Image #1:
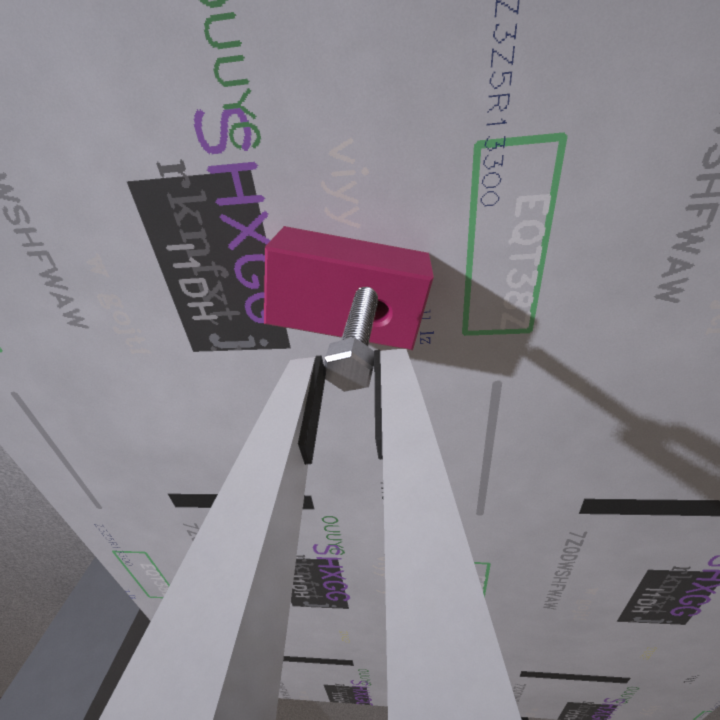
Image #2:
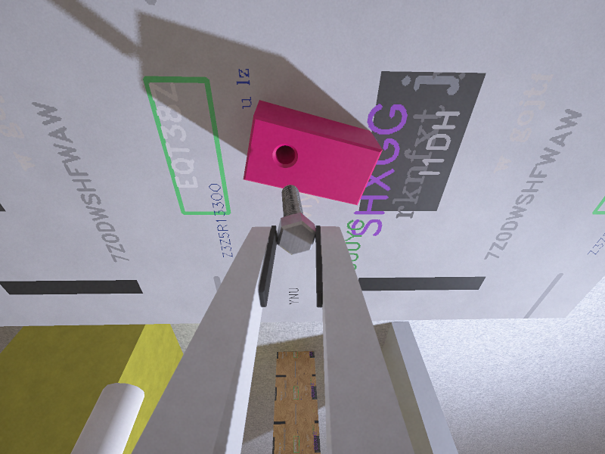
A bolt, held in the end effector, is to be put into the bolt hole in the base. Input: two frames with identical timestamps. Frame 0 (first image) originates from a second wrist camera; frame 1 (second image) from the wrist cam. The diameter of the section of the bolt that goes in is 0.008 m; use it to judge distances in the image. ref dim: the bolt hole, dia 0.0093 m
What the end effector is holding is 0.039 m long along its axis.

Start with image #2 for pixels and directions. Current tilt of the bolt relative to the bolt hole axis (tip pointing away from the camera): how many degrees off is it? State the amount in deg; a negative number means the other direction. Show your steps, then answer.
If it were straight, the bolt would be seen about 30° from end-on
It's seen about 24° from end-on
Its back end leans 30 - 24 = 6° toward the camera, so its tip points away from the camera
So: +6

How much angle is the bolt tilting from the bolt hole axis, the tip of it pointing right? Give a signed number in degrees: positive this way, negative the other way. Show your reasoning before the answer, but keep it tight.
Tip at (290, 192)
30 mm back along its center line: (294, 225)
If it were straight, that would be at (289, 232)
The difference has a component of 5.0 px right
At about 2.7 px/mm, that's 5.0 / 2.7 = 1.9 mm
Its back end leans asin(1.9 / 30) = 4° that way, so its tip points left
So: -4

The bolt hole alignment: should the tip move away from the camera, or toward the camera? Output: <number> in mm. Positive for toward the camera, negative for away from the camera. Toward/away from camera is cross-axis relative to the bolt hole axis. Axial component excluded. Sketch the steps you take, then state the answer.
Image #2: tip at (290, 192), bolt hole at (285, 156)
Image #1: tip at (366, 296), bolt hole at (377, 313)
Let g be the gap along the axis, d the offset away from image #2's camera, and s the offset to the right in image #2
s ≈ 2.7 mm
In image #2 it looks 15.8 mm out along the axis: 0.39 g + 0.92 d - 0.02 s = 15.8
In image #1 it looks -5.1 mm out along the axis: 0.45 g - 0.89 d + 0.1 s = -5.1
Solving: g = 12.0 mm, d = 12.1 mm
So: +12.1
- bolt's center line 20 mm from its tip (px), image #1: (357, 331)
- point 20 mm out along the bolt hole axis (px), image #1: (374, 340)
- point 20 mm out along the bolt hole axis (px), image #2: (284, 175)
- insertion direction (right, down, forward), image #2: [-0.03, -0.61, 0.79]
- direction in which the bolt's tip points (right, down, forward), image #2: [-0.10, -0.53, 0.84]
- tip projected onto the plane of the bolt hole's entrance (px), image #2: (290, 180)
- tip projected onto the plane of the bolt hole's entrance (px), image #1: (368, 282)
